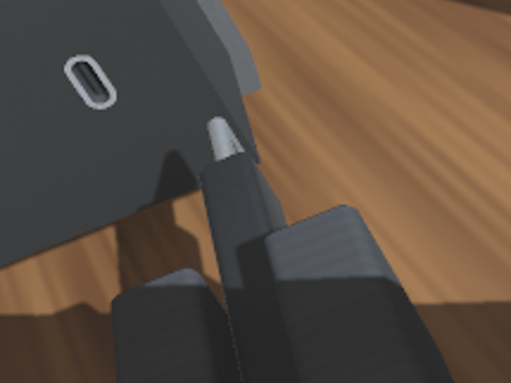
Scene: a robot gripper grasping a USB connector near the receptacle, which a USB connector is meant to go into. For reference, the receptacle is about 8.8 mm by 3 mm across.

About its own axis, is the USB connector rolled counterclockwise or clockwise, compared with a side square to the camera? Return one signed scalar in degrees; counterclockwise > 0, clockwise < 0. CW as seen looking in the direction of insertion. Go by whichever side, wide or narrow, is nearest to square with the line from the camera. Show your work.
Across its tip, its midline runs from [217, 142] to [234, 135]
Square to the camera, that would run from [217, 140] to [235, 136]
So it's rolled about 14° counterclockwise
=> 14
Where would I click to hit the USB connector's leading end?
[226, 138]
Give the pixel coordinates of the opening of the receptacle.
[90, 82]
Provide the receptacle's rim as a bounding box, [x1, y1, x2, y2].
[71, 60, 110, 103]
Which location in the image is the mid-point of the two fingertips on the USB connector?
[277, 326]
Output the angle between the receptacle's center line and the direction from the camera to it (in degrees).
46 deg
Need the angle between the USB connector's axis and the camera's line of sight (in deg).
48 deg
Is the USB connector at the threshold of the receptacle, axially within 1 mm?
no
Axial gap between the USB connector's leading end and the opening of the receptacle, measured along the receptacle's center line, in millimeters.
11.5 mm
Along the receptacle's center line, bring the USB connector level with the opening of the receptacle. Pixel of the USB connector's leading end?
[208, 70]
